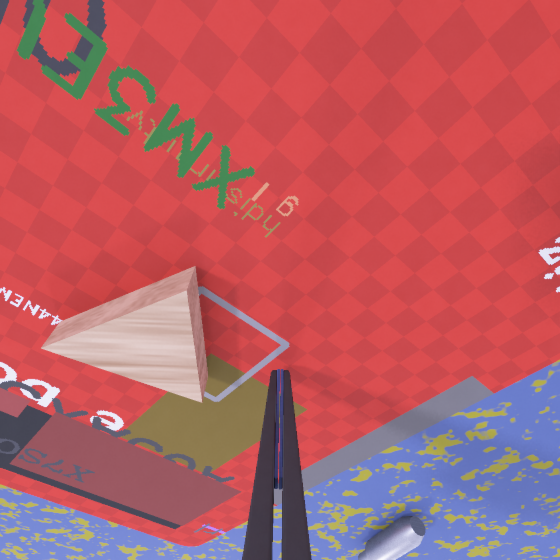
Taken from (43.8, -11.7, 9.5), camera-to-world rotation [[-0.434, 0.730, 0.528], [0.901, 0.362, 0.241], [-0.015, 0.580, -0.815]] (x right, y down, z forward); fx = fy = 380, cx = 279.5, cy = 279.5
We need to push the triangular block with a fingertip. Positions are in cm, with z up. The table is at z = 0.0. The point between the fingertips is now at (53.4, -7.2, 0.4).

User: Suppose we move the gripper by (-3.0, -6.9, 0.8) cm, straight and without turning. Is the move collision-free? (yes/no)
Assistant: no

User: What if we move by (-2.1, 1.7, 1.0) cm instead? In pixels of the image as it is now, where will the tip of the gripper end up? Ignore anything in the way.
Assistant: (358, 377)
